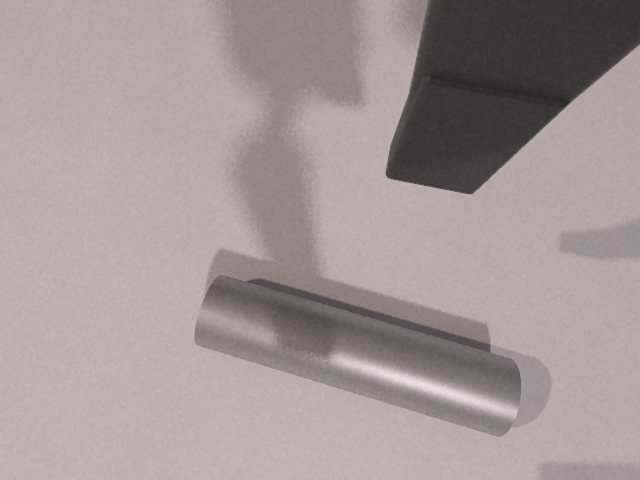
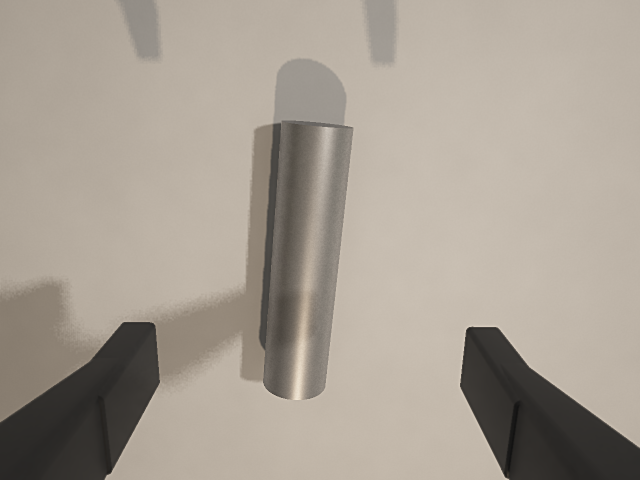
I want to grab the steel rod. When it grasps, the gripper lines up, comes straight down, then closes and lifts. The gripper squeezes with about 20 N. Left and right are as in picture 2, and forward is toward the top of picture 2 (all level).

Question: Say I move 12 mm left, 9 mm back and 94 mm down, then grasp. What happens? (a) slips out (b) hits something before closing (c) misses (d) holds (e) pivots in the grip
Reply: d

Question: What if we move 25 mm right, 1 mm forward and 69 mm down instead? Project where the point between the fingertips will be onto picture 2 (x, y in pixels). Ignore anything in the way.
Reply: (372, 270)

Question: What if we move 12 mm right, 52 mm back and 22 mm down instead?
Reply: (346, 457)

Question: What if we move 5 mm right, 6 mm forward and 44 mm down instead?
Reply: (327, 279)

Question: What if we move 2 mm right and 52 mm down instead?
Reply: (316, 287)
